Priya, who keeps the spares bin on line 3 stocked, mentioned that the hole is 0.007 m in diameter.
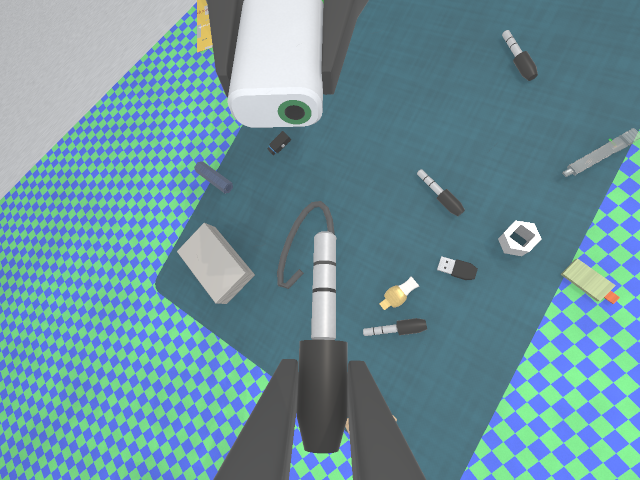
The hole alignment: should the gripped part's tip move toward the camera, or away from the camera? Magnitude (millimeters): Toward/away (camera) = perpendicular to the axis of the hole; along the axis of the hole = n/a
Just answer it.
Away, 2 mm

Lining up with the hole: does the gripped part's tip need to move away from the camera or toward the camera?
Away

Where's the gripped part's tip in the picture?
(325, 234)

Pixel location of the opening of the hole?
(294, 112)

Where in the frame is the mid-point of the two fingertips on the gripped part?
(322, 378)

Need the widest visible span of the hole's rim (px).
21 px

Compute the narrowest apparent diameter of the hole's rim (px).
15 px

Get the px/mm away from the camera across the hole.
2.1

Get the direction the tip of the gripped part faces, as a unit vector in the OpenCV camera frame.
[0.02, -0.93, 0.37]

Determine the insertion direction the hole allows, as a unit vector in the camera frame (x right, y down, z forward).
[0.02, -0.93, 0.37]

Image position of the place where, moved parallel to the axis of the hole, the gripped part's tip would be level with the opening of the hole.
(327, 111)

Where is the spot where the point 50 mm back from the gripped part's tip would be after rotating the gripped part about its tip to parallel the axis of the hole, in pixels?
(321, 430)

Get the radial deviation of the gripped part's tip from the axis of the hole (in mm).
11 mm
